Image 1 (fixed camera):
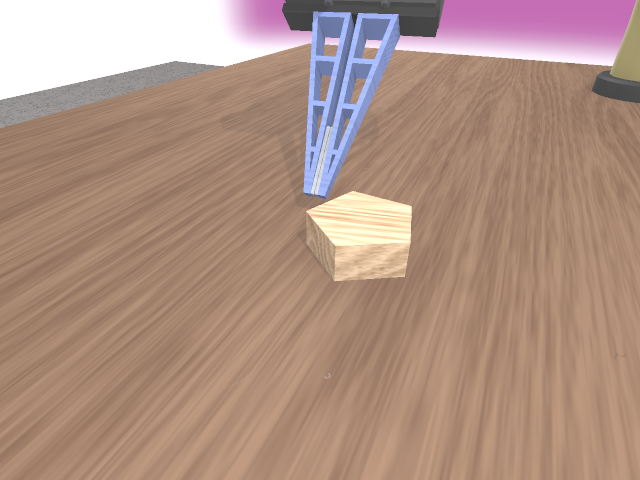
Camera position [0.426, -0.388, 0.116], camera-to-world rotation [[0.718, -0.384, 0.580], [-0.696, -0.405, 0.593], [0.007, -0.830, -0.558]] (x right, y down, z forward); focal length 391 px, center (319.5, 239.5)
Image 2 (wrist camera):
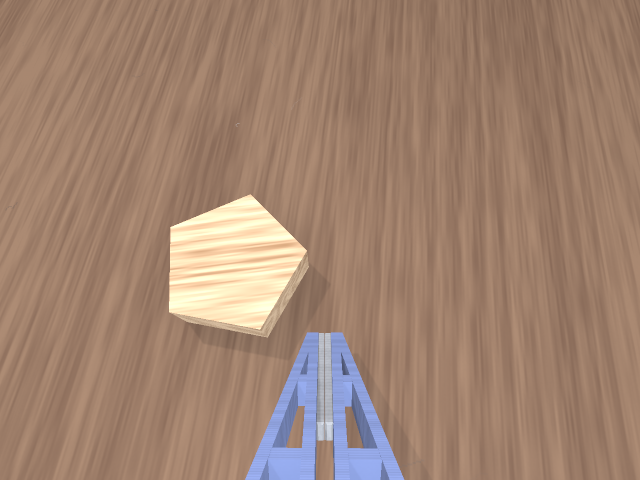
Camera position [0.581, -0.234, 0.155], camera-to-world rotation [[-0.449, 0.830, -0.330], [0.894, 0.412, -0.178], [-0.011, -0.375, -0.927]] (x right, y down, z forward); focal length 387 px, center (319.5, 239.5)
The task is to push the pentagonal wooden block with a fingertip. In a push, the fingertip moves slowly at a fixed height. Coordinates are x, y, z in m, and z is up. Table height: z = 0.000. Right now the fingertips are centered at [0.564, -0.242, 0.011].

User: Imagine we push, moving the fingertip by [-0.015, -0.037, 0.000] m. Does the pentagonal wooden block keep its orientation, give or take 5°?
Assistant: No
